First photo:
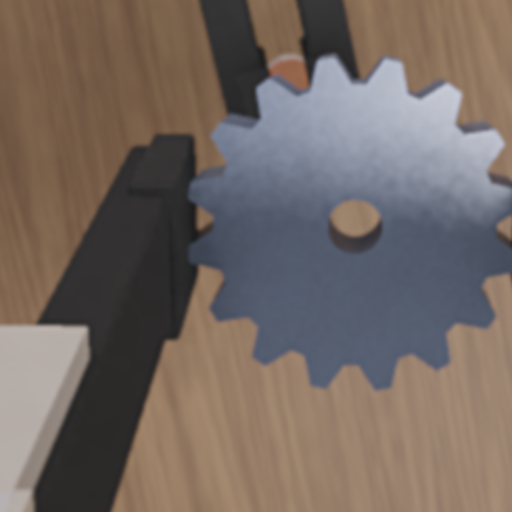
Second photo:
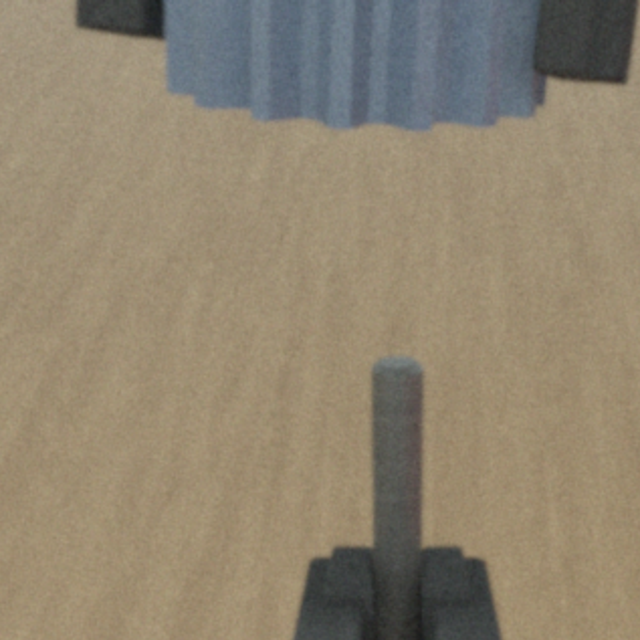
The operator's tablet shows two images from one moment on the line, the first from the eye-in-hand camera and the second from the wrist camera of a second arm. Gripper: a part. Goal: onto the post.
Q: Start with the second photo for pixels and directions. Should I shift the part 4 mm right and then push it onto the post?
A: No. Tilt the part's rear end 3 degrees left and 4 degrees away from the camera, pivoting on its leading end. Then make that move, and push it straight on.
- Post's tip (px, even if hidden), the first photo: (313, 181)
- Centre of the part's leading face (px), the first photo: (355, 210)
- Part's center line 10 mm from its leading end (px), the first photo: (355, 223)
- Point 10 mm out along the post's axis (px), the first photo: (315, 194)
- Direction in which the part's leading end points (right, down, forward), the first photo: [0.01, -0.14, 0.99]
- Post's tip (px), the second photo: (397, 361)
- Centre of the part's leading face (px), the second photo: (355, 91)
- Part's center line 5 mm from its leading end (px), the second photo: (357, 38)
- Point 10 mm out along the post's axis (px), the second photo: (397, 270)
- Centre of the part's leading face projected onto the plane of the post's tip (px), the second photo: (359, 362)
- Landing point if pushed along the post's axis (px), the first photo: (341, 171)

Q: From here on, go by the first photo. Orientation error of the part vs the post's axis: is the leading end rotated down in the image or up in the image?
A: Down
